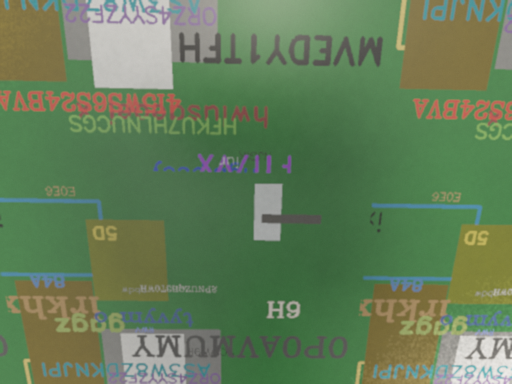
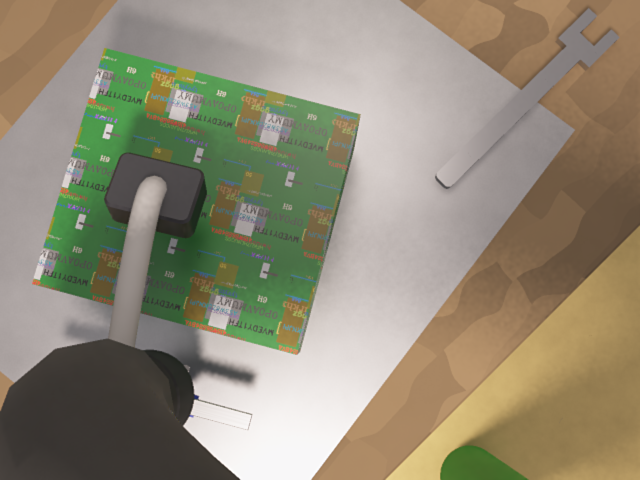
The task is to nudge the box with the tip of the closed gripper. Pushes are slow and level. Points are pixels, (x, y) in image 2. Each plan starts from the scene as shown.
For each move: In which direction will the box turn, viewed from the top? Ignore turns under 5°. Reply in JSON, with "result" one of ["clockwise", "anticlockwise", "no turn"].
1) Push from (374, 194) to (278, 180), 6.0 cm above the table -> {"result": "anticlockwise"}
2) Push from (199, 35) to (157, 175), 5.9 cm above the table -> {"result": "anticlockwise"}
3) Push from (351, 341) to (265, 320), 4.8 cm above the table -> {"result": "clockwise"}
